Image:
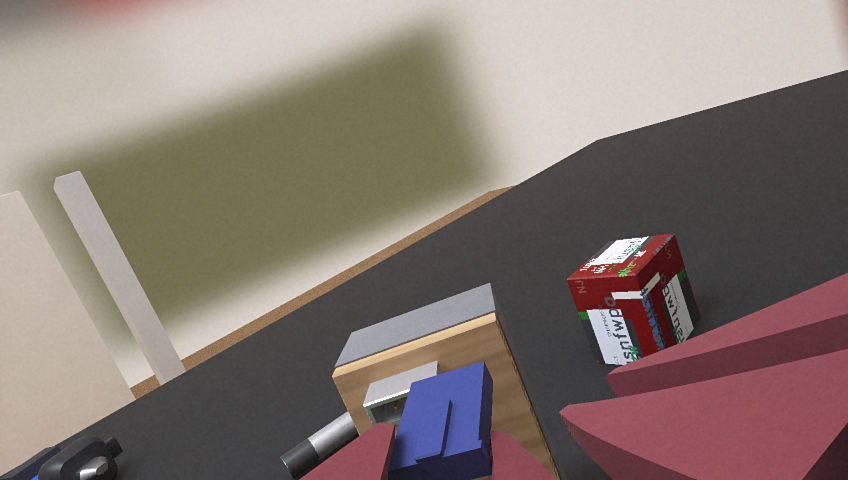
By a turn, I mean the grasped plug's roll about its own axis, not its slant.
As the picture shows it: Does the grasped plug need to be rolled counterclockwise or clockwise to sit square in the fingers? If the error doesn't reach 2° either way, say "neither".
Clockwise

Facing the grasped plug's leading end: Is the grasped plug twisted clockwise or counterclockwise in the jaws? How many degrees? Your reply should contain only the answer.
Clockwise, 25.8°
